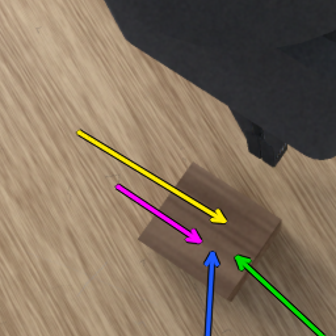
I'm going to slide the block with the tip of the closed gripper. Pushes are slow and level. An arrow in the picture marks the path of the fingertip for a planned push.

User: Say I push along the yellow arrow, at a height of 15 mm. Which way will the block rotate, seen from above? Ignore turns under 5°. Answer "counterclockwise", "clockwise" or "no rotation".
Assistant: clockwise
